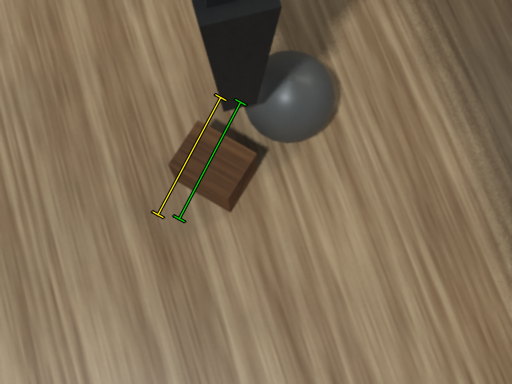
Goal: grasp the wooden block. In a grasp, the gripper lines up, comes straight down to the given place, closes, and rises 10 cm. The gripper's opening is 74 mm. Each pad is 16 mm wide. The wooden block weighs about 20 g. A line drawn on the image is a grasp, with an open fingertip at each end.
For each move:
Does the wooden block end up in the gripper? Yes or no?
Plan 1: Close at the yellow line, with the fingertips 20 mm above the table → Yes
